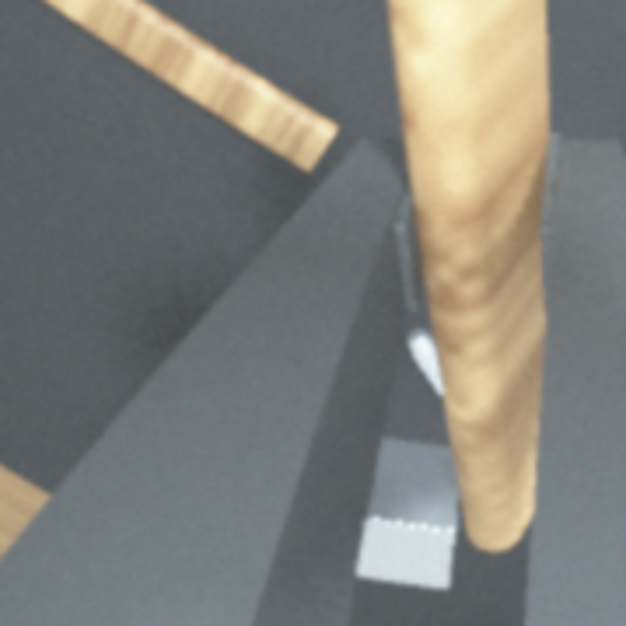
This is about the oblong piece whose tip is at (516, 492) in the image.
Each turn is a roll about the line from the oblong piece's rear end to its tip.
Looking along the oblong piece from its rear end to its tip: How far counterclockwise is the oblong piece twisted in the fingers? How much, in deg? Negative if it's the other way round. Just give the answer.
-23
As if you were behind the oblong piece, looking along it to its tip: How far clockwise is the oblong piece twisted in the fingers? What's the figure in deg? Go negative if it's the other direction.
+23
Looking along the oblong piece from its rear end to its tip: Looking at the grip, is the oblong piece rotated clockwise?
Yes
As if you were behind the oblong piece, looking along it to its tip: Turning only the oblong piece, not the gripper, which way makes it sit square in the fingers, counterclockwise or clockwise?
Counterclockwise
